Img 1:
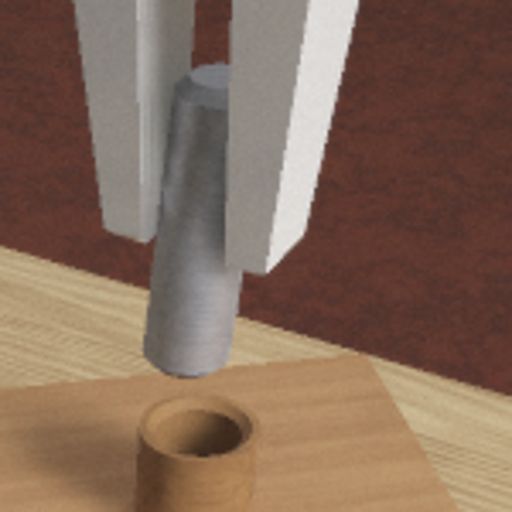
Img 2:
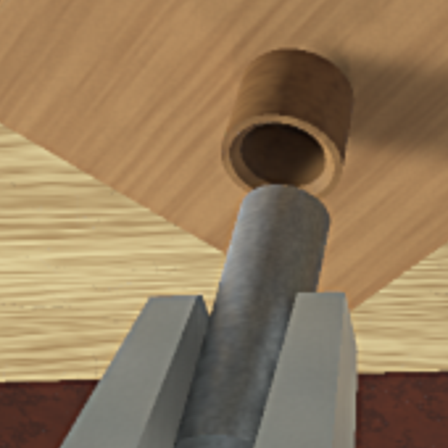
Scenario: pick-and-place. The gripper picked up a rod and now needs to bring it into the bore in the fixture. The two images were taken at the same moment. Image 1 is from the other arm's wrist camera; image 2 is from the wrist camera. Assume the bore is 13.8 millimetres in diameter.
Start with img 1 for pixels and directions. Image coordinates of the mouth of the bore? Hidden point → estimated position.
(199, 426)
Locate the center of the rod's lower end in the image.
(184, 363)
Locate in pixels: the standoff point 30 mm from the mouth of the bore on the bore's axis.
(213, 262)
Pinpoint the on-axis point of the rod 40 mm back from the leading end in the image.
(218, 119)
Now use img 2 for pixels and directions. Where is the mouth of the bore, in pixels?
(282, 162)
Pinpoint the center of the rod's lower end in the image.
(288, 206)
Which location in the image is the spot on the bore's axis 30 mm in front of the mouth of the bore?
(249, 301)
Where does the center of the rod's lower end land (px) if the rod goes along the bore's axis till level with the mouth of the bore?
(299, 156)
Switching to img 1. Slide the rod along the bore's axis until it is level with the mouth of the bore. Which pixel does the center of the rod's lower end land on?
(179, 424)
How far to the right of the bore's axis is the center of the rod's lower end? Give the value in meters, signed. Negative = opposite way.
-0.003
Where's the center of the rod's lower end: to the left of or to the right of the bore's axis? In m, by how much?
left, 0.003 m
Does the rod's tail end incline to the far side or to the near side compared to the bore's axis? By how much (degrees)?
far side, 2°
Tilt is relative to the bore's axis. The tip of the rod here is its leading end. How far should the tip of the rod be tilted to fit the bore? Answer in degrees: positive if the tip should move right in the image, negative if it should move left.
+3°
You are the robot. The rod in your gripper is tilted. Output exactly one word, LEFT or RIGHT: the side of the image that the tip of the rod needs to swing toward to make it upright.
RIGHT
